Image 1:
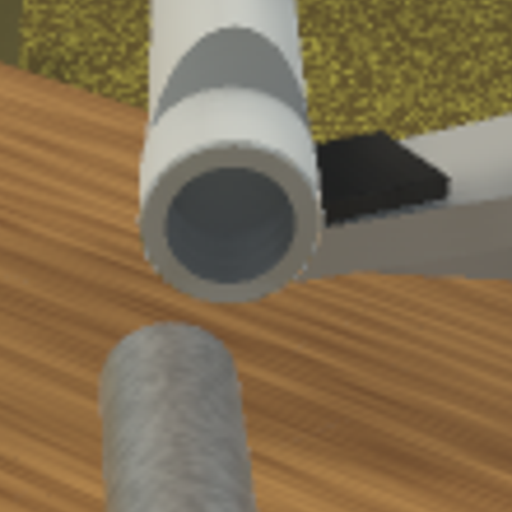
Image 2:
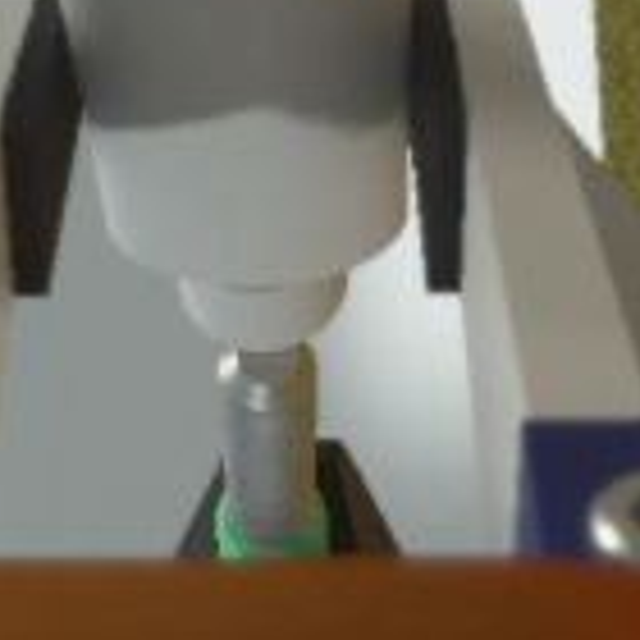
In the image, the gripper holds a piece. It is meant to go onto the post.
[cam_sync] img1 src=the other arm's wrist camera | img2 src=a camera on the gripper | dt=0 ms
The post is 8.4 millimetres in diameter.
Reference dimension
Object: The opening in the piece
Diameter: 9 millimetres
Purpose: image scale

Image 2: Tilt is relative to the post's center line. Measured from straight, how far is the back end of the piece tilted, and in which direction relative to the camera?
3°, toward the camera

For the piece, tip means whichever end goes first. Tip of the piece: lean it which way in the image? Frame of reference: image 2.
Left

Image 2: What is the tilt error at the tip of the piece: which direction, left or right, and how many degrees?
Right, 2°

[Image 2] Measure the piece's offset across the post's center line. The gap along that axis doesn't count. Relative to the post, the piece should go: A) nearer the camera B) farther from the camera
B
